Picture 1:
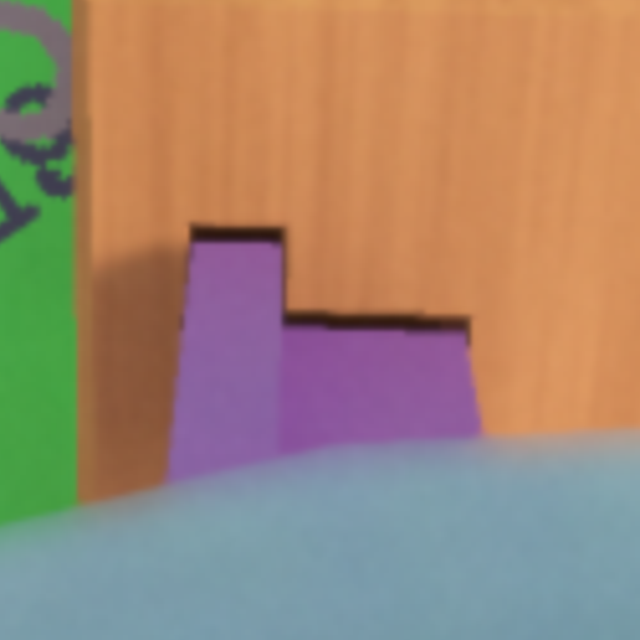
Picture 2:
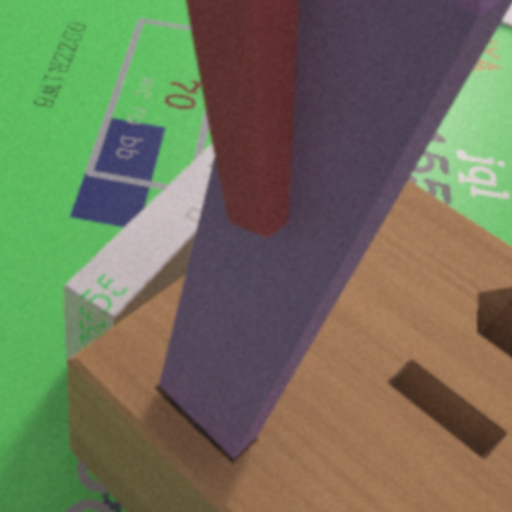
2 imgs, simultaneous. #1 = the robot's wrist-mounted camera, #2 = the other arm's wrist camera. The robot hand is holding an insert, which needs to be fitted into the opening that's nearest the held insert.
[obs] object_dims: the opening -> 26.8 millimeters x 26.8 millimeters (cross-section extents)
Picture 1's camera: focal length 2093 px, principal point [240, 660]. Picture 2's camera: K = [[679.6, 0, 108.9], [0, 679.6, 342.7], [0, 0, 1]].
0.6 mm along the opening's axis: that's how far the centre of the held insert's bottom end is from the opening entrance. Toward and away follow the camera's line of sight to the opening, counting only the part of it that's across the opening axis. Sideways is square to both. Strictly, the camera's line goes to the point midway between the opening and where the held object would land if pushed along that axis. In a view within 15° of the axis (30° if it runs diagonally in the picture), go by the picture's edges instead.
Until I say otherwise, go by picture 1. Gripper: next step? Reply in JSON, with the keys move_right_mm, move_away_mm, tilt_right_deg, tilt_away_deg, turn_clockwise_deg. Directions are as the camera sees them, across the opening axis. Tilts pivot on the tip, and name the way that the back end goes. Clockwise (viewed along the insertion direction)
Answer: {"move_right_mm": 0.0, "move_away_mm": -0.2, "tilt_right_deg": 1, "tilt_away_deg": -2, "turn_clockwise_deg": 0}
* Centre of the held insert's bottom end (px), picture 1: [325, 370]
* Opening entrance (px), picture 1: [325, 366]
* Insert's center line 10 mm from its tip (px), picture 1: [327, 415]
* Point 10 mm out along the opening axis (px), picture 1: [327, 407]
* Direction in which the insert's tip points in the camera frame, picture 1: [0.02, -0.53, 0.85]
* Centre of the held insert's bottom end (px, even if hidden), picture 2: [229, 392]
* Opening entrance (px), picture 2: [228, 393]
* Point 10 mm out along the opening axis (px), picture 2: [236, 373]
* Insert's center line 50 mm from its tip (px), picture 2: [282, 273]
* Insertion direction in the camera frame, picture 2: [-0.04, 0.54, 0.84]
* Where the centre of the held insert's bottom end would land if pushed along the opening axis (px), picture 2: [229, 393]
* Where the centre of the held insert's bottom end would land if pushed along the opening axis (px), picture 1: [325, 368]
